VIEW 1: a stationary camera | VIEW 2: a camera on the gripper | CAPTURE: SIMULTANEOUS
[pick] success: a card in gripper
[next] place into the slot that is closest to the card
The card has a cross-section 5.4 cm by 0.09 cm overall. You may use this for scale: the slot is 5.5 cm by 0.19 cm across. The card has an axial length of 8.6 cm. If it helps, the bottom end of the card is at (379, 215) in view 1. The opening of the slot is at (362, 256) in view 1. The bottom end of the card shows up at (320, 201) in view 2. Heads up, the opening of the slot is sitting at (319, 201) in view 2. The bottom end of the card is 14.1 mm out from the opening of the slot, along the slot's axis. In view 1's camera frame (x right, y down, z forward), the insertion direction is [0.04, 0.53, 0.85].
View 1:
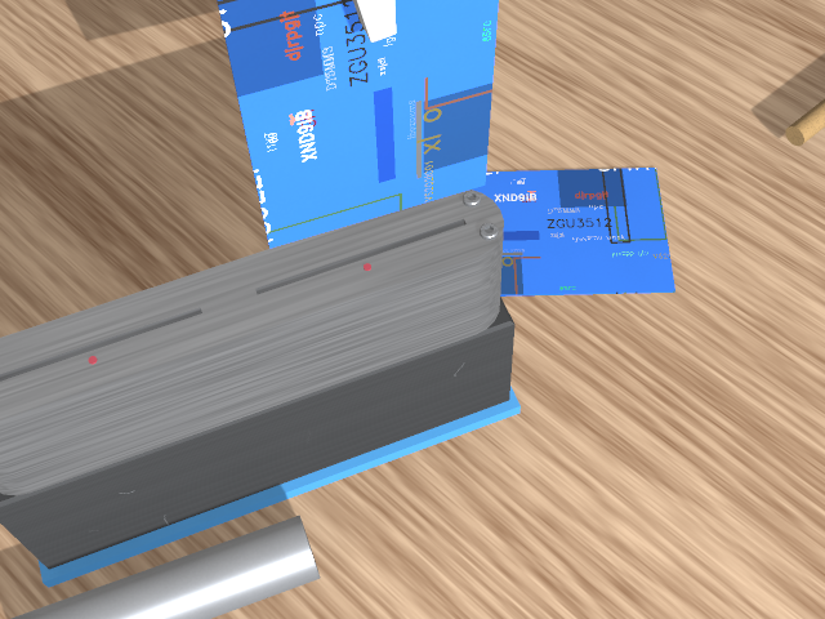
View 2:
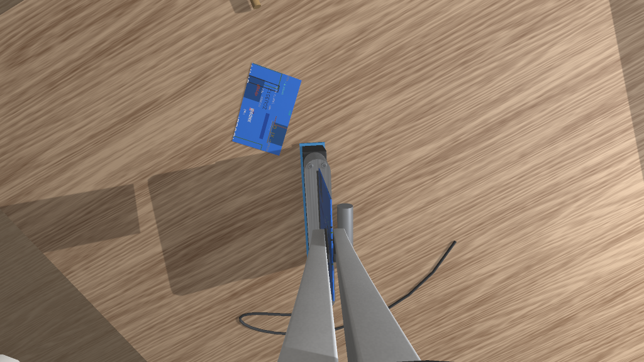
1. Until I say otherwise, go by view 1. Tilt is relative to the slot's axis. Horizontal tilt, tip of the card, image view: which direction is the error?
Left
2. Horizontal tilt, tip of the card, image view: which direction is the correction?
Right
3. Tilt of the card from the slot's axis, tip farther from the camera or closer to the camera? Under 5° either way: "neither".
neither
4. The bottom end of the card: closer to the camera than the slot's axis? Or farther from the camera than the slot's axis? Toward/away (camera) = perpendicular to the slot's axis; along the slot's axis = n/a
farther
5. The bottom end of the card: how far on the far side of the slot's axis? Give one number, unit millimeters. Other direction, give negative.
1
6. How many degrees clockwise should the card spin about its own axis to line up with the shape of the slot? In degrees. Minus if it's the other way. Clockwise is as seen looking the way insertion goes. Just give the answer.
-1
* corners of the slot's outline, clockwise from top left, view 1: (257, 288), (461, 219), (464, 224), (259, 294)
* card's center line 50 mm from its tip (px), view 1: (369, 59)
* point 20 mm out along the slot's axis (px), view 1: (355, 206)
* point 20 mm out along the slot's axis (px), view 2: (320, 210)
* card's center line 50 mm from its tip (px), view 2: (325, 224)
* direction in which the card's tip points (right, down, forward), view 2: [-0.07, -0.22, 0.97]
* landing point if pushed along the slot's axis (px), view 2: (318, 195)
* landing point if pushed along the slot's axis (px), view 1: (383, 249)
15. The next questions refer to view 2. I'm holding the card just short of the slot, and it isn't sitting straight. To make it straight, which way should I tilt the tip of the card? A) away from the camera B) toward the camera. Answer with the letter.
B
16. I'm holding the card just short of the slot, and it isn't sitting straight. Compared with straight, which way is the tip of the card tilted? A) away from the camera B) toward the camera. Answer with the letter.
A
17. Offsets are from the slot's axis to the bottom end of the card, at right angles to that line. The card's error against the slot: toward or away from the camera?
Toward
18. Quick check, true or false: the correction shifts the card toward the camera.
False
